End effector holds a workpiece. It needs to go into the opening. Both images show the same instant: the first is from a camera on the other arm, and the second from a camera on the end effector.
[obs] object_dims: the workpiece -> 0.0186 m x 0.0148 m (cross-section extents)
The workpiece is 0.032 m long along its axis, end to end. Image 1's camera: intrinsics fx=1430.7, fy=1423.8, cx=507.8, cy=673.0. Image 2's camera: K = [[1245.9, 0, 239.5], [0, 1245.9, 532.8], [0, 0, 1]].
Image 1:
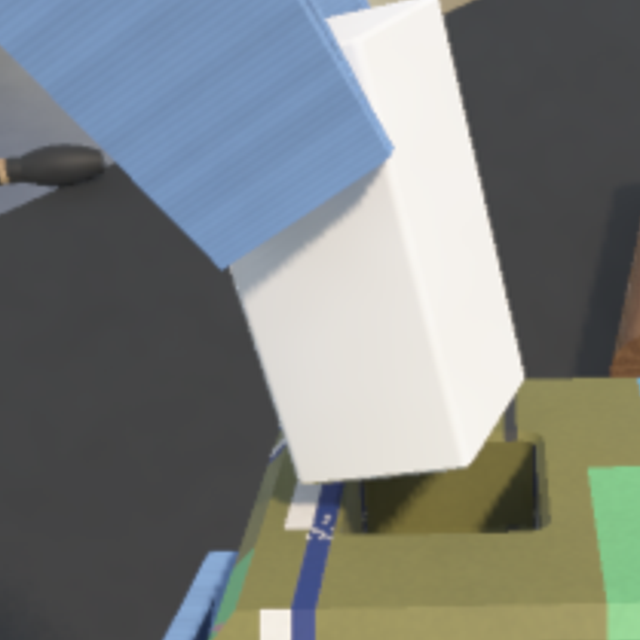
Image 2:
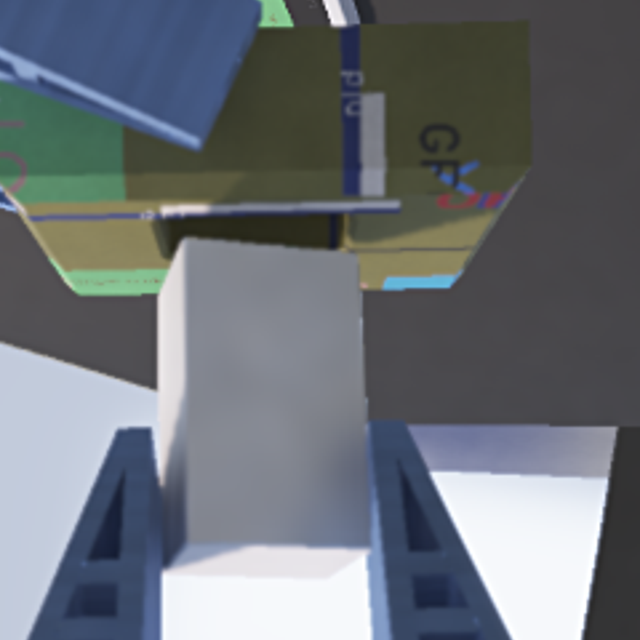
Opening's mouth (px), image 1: x=443, y=479
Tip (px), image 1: x=416, y=430
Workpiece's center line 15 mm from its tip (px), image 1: x=369, y=256
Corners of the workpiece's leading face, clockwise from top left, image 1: x=371, y=398, x=526, y=378, x=469, y=469, x=297, y=487
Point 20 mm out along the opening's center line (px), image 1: x=433, y=244
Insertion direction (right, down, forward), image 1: [0.02, 0.85, 0.52]
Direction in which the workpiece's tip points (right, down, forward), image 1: [0.22, 0.84, 0.50]
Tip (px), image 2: x=255, y=275
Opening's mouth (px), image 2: x=255, y=238
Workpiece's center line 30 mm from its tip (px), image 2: x=262, y=548
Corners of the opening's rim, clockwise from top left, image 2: x=156, y=219, x=353, y=215, x=343, y=256, x=168, y=260
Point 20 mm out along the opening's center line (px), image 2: x=258, y=422
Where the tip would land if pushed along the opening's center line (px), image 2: x=254, y=233
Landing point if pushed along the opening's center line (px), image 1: x=419, y=479
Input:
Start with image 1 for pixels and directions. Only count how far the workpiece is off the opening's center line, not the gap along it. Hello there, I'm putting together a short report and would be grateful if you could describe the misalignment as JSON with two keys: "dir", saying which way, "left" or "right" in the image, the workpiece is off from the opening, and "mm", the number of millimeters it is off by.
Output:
{"dir": "left", "mm": 2.1}
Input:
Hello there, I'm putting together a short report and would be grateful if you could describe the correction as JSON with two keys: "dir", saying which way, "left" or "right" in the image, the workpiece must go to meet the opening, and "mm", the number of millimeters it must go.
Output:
{"dir": "right", "mm": 2.1}
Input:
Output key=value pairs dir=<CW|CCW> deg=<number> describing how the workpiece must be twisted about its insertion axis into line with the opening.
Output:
dir=CCW deg=15
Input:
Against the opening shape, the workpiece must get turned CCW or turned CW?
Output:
CCW
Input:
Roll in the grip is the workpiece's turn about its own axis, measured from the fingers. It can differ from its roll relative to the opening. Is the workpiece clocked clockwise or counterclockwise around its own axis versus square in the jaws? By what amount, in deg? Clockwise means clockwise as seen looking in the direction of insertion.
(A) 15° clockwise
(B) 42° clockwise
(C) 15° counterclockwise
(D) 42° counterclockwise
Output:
A
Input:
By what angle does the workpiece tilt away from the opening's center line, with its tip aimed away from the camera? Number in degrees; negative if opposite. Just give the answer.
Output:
-1
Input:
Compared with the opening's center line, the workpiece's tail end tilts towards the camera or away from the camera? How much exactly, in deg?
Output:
Away, 1°
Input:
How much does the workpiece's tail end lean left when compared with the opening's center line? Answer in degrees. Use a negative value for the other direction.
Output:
12
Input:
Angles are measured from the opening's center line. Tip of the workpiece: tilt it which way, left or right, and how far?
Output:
12° to the left
